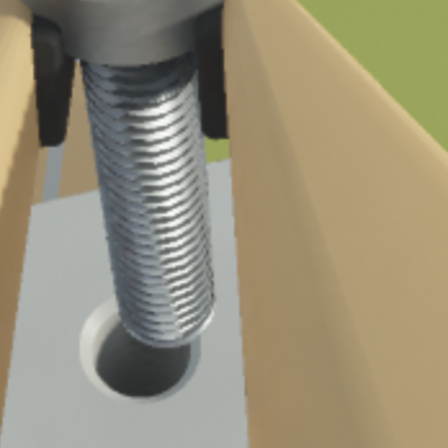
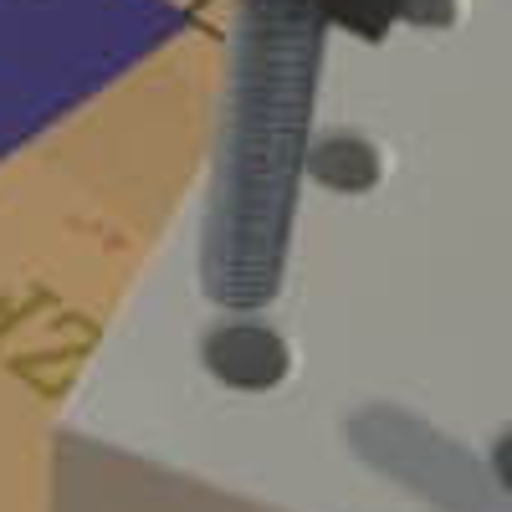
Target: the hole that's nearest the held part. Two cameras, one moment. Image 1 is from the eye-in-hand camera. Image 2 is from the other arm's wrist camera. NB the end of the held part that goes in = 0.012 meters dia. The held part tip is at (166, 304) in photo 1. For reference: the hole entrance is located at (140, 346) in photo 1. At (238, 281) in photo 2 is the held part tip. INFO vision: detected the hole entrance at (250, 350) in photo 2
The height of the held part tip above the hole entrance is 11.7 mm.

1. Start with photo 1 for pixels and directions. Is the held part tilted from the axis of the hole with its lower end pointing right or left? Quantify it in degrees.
0°

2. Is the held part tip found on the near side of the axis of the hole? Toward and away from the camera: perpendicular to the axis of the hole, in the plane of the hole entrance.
yes
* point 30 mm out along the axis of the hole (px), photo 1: (123, 223)
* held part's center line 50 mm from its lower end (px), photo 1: (139, 65)
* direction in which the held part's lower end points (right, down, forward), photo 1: [0.10, 0.66, 0.74]
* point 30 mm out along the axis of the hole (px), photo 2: (275, 206)
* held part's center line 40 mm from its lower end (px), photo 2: (272, 66)
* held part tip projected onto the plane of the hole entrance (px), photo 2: (229, 334)
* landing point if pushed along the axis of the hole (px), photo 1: (171, 349)
